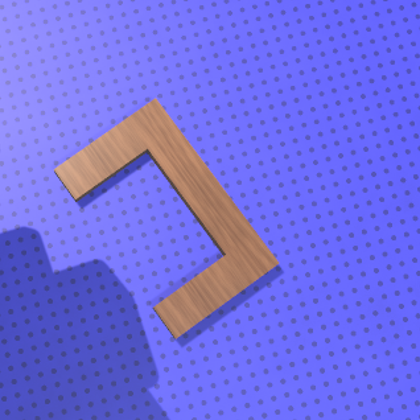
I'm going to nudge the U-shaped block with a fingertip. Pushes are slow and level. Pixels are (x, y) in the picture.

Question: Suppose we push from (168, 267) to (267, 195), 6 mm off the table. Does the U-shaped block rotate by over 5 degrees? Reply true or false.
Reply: true
